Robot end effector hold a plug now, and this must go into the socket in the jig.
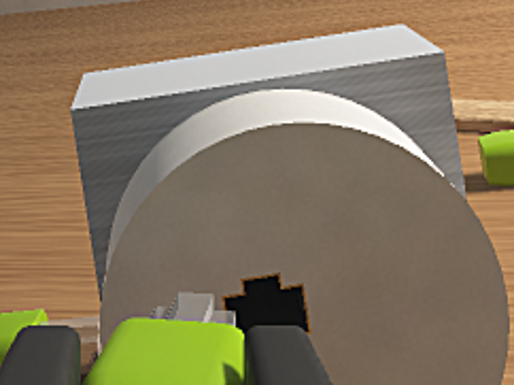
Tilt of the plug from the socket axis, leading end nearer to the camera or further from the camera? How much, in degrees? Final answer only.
further, 7°
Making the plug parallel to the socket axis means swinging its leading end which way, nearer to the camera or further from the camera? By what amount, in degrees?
nearer, 7°
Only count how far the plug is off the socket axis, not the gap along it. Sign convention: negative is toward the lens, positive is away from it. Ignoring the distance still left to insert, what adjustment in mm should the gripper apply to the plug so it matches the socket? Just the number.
4
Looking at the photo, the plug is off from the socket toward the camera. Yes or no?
Yes
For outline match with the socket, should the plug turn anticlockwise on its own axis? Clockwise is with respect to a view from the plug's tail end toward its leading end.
yes
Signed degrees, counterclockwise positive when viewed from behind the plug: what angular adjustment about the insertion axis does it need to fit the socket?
+9
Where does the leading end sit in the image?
x=195, y=332
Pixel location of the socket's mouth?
x=266, y=314
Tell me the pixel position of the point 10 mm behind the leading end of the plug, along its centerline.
x=186, y=357
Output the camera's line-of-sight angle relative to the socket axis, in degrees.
24°
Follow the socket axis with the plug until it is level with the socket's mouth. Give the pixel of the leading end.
x=193, y=297
